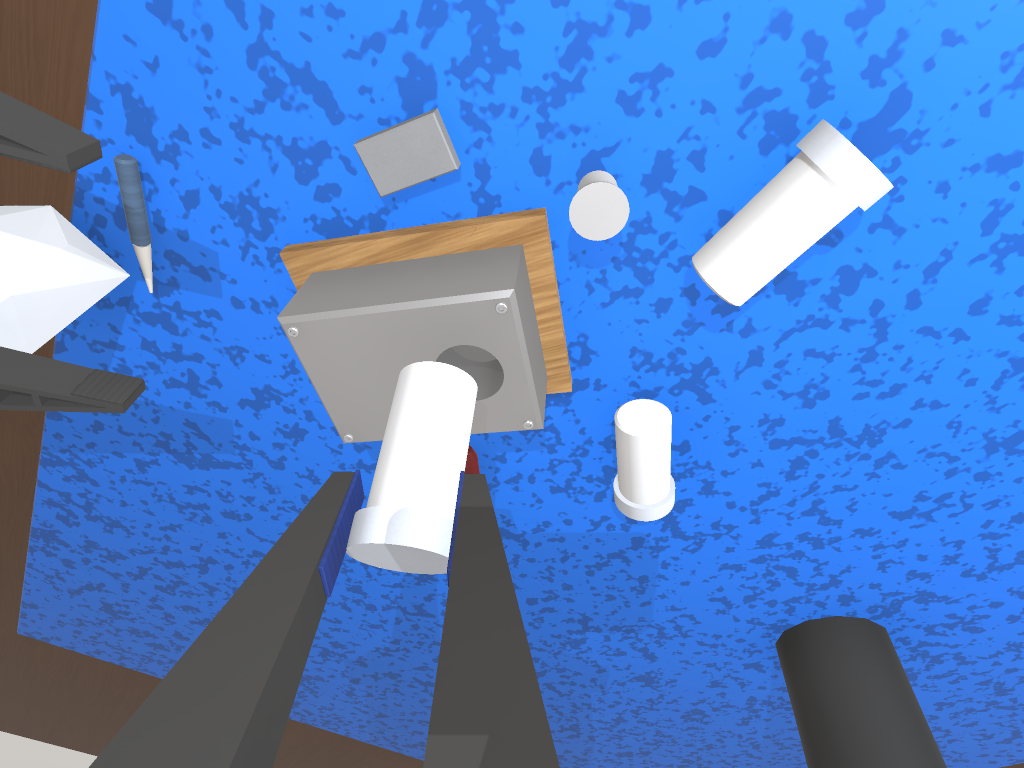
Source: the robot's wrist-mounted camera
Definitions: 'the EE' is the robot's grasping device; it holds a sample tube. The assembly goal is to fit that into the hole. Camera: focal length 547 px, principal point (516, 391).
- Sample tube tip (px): (438, 381)
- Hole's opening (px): (468, 374)
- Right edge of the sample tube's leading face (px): (473, 388)
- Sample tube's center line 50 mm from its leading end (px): (409, 525)
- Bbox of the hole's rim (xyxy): [434, 344, 503, 400]
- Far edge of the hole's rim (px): (461, 399)
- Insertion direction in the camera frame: [0.09, -0.64, 0.76]
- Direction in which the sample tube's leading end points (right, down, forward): [0.10, -0.85, 0.52]
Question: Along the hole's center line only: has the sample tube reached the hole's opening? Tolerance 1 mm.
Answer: No
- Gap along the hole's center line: 25.0 mm
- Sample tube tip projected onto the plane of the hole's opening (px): (452, 339)
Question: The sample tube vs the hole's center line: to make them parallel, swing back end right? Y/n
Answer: No
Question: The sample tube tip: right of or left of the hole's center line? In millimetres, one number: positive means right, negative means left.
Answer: -9.7
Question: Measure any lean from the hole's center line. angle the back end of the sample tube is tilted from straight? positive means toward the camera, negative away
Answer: -18°
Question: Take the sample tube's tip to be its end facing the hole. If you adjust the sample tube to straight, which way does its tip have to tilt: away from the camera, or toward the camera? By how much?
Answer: Away from the camera, 18 degrees
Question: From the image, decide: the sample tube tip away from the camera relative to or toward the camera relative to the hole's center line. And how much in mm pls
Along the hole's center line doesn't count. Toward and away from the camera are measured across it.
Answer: Toward, 13.7 mm
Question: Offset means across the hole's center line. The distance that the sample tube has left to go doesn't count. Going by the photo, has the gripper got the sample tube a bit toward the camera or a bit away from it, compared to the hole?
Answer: A bit toward the camera, 13.7 mm.
